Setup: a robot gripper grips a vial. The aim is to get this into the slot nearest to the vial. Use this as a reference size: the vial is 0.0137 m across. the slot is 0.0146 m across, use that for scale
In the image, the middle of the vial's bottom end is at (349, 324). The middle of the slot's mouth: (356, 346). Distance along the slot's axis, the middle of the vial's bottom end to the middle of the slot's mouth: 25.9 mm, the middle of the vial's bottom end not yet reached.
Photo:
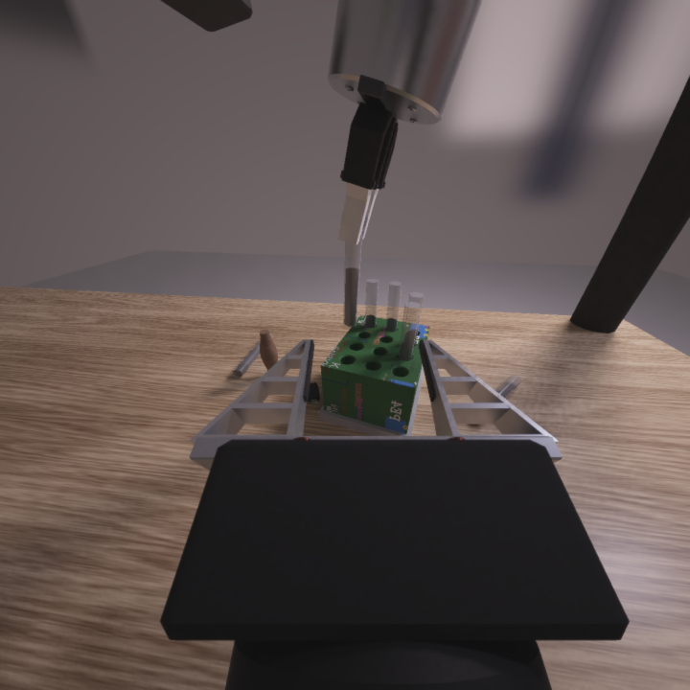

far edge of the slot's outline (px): (356, 342)
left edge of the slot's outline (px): (349, 346)
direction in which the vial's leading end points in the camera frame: [-0.04, 0.79, 0.62]
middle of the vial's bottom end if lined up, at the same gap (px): (356, 324)
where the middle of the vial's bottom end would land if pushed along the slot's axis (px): (349, 345)
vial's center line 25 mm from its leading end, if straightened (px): (349, 301)
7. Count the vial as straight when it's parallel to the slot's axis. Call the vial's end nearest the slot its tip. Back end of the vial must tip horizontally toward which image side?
Left
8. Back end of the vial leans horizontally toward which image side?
Right
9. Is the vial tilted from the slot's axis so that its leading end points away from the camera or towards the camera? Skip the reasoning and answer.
away
